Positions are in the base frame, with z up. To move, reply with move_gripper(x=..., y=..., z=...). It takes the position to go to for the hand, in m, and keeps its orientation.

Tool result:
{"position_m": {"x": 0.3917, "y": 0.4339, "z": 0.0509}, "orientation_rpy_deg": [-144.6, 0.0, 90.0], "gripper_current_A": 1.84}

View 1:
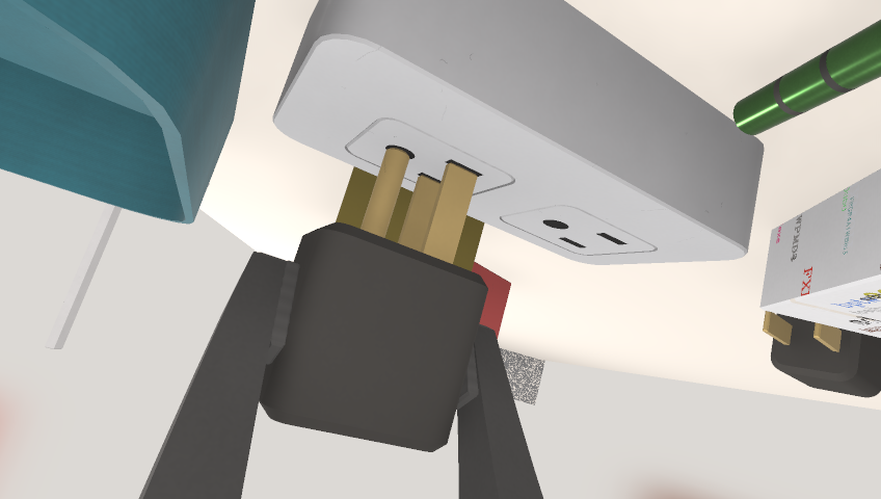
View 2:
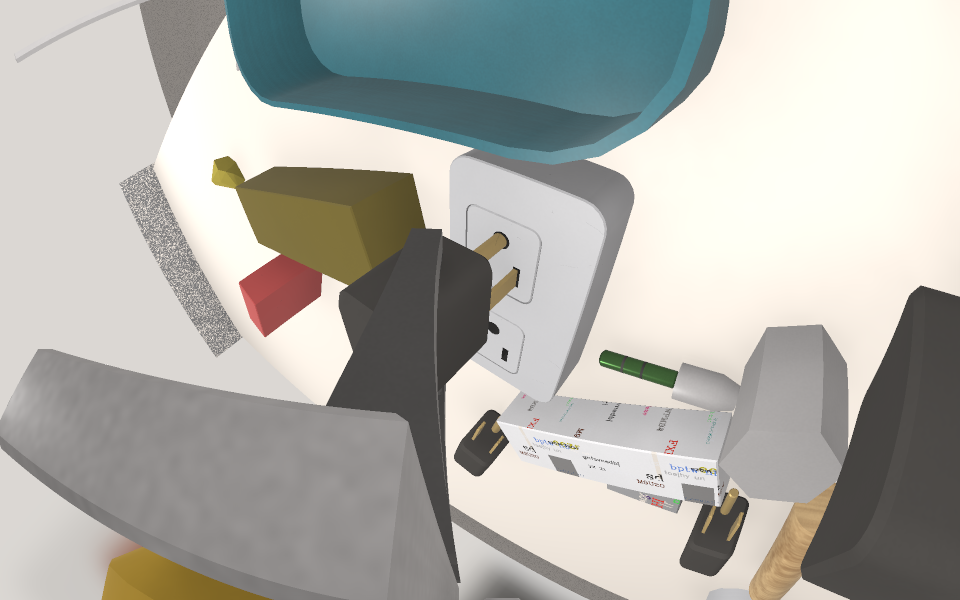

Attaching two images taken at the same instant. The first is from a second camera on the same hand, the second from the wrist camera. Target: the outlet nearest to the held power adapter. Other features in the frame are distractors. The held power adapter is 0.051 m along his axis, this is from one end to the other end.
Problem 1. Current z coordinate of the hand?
0.0509 m

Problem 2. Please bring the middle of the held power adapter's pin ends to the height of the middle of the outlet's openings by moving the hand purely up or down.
move_gripper(x=0.3917, y=0.4339, z=0.0507)

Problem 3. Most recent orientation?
[-144.6, 0.0, 90.0]

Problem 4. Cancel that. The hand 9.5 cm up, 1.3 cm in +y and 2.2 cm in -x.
move_gripper(x=0.3697, y=0.4469, z=0.1459)
